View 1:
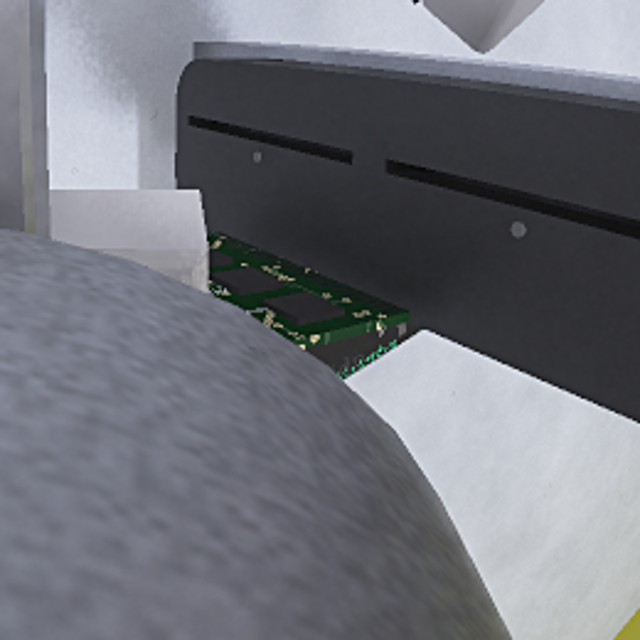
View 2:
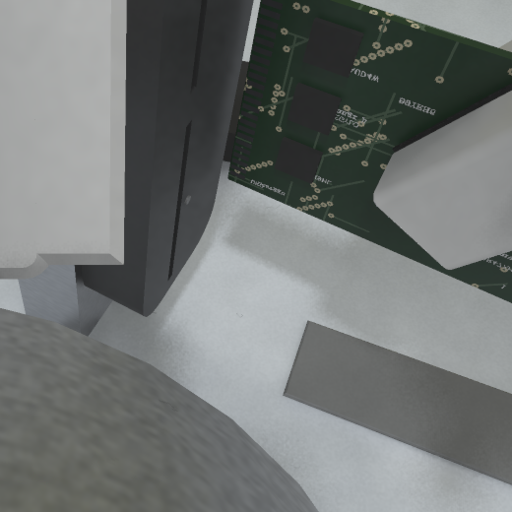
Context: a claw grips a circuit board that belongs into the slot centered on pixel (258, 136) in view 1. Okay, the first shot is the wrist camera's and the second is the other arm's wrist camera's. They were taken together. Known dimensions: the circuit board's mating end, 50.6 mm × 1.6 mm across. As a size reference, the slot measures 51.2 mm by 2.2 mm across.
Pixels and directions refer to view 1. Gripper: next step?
Move the circuit board 24 mm toward the top of the picture and 11 mm away from the viewer. Then push it straight in.

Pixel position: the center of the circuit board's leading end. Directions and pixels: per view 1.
(302, 270)

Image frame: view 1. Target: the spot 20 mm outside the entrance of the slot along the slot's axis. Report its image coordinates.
(162, 143)

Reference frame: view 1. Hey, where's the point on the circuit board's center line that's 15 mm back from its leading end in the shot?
(229, 283)

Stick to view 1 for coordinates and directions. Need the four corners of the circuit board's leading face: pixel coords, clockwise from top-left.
(222, 232), (408, 310), (407, 320), (221, 240)

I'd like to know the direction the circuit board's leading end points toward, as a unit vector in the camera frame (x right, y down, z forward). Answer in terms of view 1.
[0.87, -0.08, 0.49]

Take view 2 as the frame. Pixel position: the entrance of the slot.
(178, 212)

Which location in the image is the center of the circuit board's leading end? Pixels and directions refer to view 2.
(244, 91)

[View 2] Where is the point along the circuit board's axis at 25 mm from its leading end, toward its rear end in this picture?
(368, 139)

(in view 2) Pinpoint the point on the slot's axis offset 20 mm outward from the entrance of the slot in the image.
(268, 253)

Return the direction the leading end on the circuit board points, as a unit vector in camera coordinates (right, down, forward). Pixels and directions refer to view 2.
[-0.84, -0.44, 0.33]

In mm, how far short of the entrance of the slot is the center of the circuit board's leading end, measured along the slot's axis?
2 mm

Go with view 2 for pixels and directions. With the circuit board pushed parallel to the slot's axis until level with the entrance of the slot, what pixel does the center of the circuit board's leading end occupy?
(233, 87)

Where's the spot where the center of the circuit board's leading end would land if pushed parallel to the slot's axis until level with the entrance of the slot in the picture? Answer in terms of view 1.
(313, 268)
